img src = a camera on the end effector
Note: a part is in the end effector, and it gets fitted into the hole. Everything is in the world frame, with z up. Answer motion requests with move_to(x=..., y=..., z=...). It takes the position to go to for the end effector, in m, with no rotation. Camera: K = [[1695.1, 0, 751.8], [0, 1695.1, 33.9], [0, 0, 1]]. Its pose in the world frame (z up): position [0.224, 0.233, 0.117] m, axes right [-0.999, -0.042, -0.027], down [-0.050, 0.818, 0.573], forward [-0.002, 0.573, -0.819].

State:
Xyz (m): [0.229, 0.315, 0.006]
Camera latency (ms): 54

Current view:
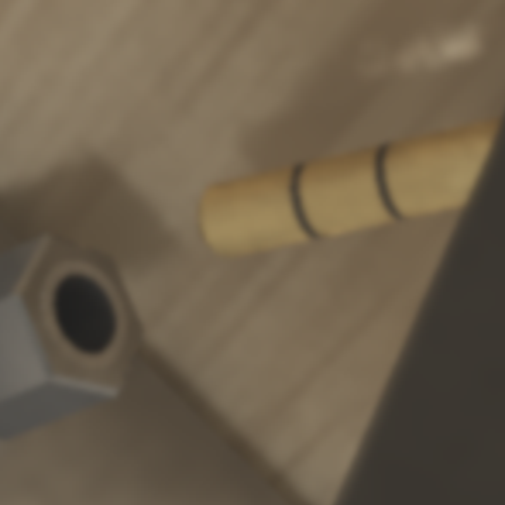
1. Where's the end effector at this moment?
[0.229, 0.315, 0.006]
